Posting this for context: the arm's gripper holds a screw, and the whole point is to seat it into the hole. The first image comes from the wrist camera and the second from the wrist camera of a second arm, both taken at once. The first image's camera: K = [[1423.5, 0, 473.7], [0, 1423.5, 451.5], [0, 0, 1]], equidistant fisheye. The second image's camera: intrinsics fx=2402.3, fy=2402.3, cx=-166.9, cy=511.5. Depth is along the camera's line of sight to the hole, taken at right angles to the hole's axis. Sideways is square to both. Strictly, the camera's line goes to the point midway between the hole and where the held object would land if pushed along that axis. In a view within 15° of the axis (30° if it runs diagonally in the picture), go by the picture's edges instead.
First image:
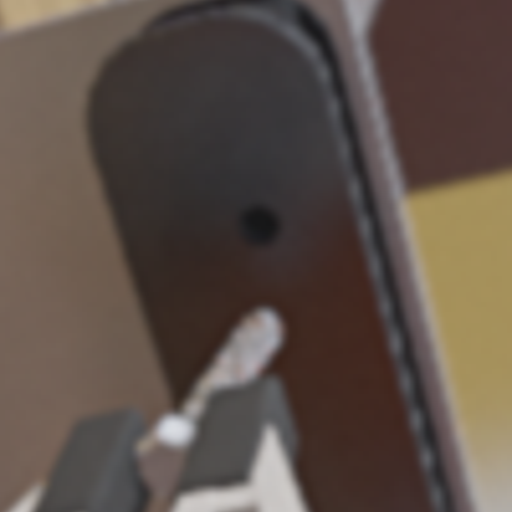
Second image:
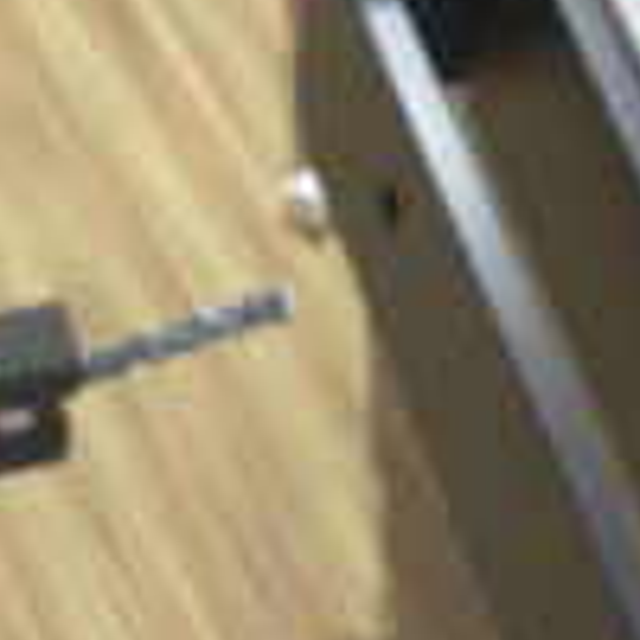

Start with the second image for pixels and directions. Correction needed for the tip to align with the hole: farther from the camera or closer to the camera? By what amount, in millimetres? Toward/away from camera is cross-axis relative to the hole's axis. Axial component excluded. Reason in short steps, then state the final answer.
The second image: tip at [288, 300], hole at [389, 204]
The first image: tip at [262, 329], hole at [259, 226]
Let g be the gap along the axis, d the offset away from the second image's camera, and s the offset downward in the second image
s ≈ 6.8 mm
In the second image it looks 10.8 mm out along the axis: 0.94 g + 0.34 d - 0.01 s = 10.8
In the first image it looks 4.2 mm across the axis (right is positive): -0.99 d + 0.12 s = 4.2
Solving: g = 12.8 mm, d = -3.4 mm
Answer: 3.4 mm farther
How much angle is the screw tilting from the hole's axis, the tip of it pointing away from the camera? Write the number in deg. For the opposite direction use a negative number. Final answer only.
-9
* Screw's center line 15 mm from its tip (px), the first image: [219, 394]
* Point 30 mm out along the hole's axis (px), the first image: [223, 322]
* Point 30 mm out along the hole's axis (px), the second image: [90, 271]
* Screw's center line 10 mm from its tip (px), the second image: [187, 334]
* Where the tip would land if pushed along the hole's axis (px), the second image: [416, 271]
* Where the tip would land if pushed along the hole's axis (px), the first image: [275, 288]
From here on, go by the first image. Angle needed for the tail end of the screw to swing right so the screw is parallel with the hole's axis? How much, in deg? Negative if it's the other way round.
9
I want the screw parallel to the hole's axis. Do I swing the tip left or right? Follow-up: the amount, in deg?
9° left
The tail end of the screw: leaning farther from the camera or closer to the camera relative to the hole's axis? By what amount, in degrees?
7° farther
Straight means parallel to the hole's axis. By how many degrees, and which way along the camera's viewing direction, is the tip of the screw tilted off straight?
7° toward the camera
